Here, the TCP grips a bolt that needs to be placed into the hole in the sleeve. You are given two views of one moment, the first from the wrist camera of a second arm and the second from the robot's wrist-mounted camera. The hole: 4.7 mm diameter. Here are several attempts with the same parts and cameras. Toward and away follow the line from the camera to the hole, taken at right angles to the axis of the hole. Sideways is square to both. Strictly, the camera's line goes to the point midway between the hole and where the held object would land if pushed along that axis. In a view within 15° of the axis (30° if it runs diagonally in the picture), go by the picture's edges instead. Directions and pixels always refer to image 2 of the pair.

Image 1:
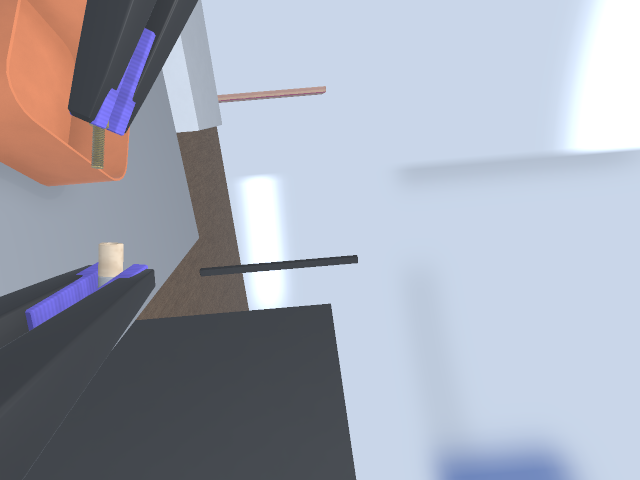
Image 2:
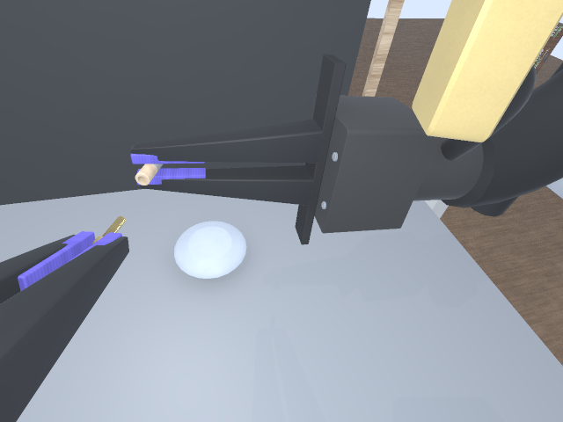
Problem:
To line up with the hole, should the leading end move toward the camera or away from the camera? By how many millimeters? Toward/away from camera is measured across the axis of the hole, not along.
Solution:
Toward, 4.5 mm
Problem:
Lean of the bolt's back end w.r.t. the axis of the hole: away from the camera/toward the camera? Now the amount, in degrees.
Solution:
Away, 6°
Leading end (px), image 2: (122, 218)

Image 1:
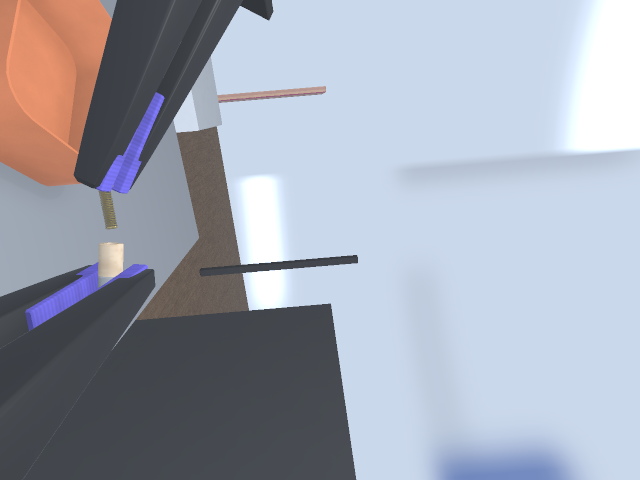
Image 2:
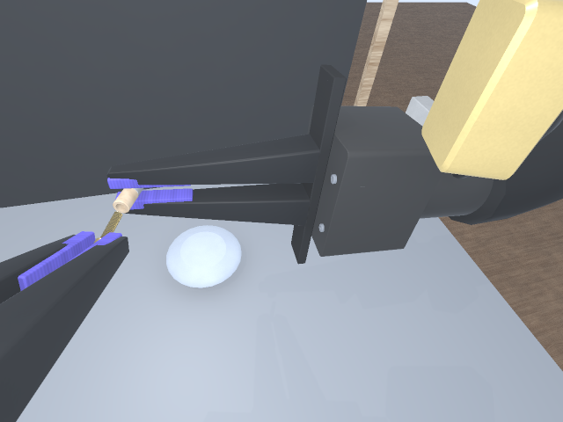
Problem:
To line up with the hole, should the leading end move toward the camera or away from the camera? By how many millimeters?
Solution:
Away, 1.8 mm
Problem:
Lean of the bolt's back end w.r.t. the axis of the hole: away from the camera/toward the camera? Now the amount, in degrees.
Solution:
Away, 15°
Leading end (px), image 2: (118, 213)

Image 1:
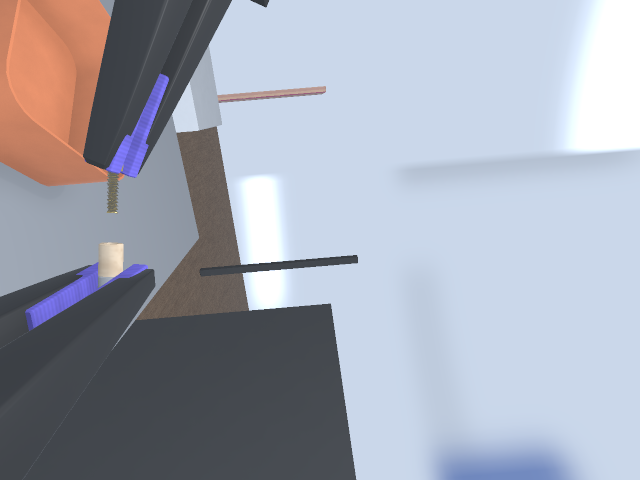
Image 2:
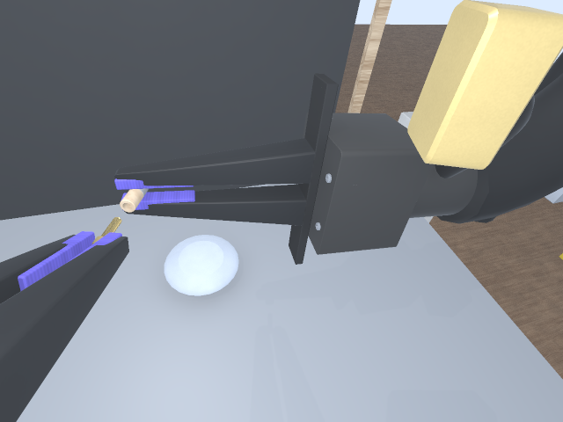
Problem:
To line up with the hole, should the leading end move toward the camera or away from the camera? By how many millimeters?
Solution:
0.0 mm
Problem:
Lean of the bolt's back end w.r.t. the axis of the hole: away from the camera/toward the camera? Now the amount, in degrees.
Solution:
0°
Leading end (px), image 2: (117, 219)

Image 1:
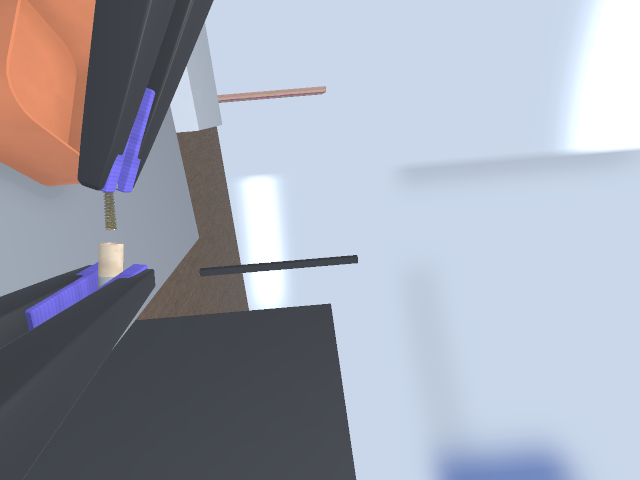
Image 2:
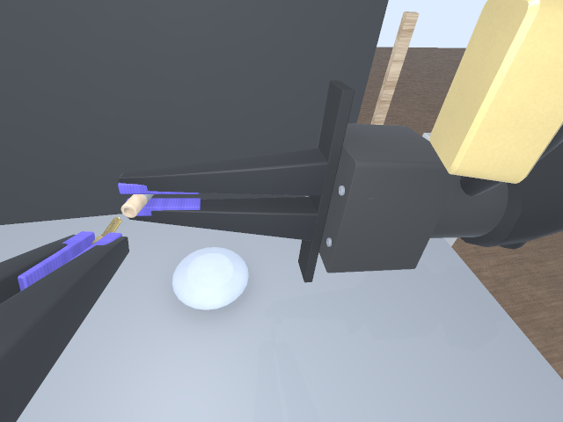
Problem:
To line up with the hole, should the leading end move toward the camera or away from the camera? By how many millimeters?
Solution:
Toward, 3.8 mm
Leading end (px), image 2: (117, 219)

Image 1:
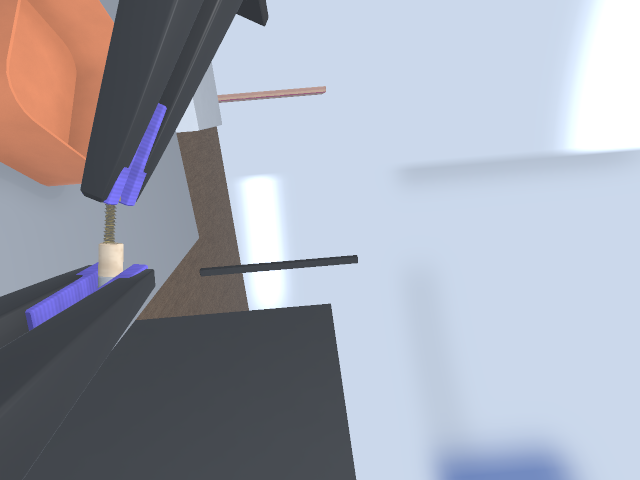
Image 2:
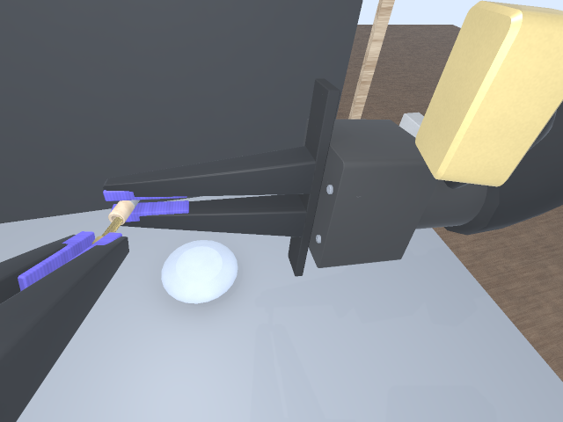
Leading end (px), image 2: (119, 220)
